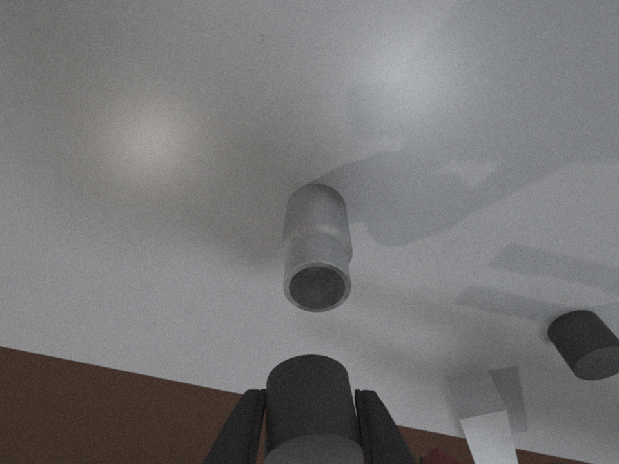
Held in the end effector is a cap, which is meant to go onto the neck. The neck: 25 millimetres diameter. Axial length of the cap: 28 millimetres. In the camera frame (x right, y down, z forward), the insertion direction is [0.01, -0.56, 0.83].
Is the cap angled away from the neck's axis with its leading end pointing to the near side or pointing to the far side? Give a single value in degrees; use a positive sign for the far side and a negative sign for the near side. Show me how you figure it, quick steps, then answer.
If it were straight, the cap would be seen about 56° from end-on
It's seen about 54° from end-on
Its back end leans 56 - 54 = 2° to the near side, so its leading end points to the far side
So: 2

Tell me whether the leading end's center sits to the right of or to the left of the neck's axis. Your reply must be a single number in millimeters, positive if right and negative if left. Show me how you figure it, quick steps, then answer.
Leading end at x=307, y=381, neck at x=317, y=288
Gap along the axis ≈ 19.2 mm
Pushed straight on, it lands at x=308, y=339
Its miss has a component of 8.5 px left
Scale that way ≈ 2.59 px/mm
Offset = 8.5 / 2.59 = 3.3 mm
So: -3.3

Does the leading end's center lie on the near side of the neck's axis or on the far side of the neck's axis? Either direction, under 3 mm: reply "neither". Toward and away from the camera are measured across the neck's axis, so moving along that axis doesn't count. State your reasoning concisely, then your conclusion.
Leading end at x=307, y=381, neck at x=317, y=288
Gap along the axis ≈ 19.2 mm
Pushed straight on, it lands at x=308, y=339
Its miss has a component of 51.1 px to the far side
Scale that way ≈ 1.85 px/mm
Offset = 51.1 / 1.85 = 27.6 mm
So: far side

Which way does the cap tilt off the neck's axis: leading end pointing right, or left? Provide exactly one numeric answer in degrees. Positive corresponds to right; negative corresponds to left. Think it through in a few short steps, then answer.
Leading end at x=307, y=381
20 mm back along its center line: x=312, y=436
If it were straight, that would be at x=306, y=437
The difference has a component of 5.6 px right
At about 3.17 px/mm, that's 5.6 / 3.17 = 1.8 mm
Its back end leans asin(1.8 / 20) = 5° that way, so its leading end points left
So: -5
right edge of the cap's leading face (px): x=348, y=378
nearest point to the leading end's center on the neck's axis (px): x=317, y=329
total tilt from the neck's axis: 5°
